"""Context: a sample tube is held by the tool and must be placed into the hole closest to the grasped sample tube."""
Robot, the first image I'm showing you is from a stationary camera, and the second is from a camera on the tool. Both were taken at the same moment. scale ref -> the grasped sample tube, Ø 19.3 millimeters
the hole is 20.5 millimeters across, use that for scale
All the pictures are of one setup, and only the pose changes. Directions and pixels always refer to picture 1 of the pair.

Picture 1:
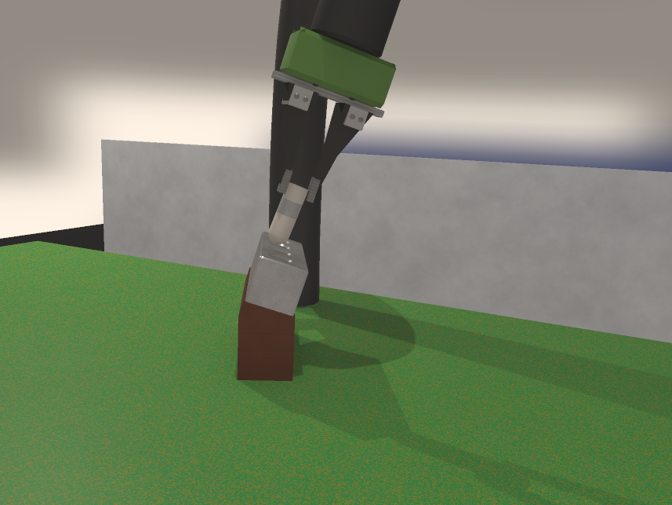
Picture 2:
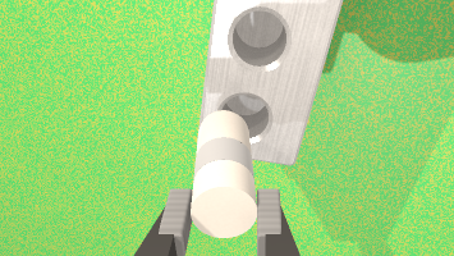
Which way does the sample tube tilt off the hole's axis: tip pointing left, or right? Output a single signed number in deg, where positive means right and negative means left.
-3.7
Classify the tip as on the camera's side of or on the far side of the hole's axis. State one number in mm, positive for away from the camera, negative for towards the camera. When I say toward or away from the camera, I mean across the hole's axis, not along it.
1.4
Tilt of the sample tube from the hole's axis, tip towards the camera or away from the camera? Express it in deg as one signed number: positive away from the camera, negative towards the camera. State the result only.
-0.9
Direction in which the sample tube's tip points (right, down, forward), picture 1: [-0.38, 0.91, 0.17]

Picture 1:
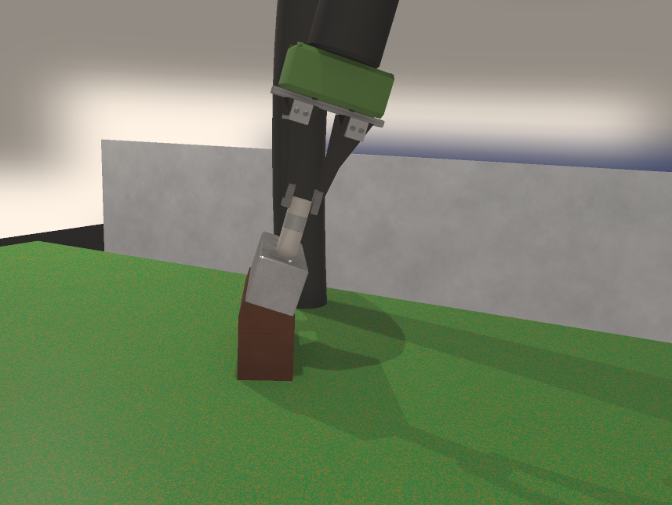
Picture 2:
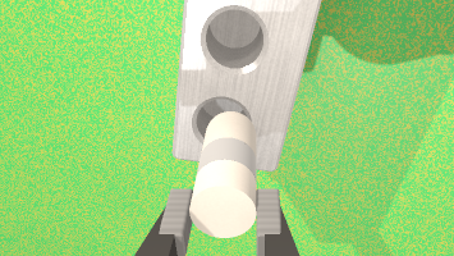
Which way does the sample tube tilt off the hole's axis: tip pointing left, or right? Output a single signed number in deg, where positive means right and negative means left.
2.6
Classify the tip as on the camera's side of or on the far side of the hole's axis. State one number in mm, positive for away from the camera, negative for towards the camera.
1.2
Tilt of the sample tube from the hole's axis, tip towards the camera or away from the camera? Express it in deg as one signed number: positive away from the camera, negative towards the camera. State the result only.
-0.4
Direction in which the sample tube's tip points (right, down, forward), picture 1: [-0.28, 0.94, 0.19]
